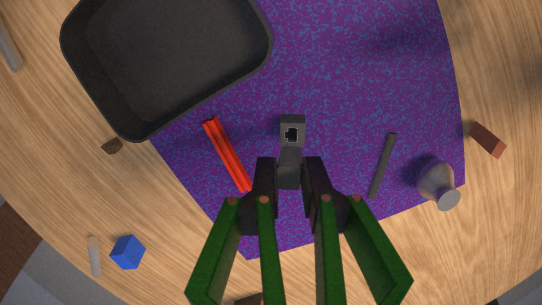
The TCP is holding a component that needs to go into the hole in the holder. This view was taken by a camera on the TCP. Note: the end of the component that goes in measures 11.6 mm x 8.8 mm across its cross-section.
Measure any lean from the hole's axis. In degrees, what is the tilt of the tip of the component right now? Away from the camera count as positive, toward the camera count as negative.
+4°
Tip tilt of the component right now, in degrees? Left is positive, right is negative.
-4°
